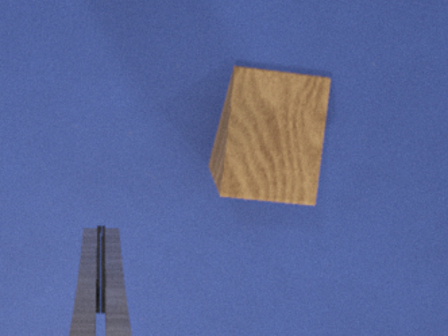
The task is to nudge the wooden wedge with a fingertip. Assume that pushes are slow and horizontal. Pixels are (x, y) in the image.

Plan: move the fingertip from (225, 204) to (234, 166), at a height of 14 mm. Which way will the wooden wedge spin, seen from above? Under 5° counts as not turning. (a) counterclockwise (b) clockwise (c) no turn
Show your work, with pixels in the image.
In the image, it goes mostly up.
The center of mass is at (267, 146).
The push's line passes left of the center of mass.
Pushing up, left of the center of mass, turns it clockwise.
Answer: b
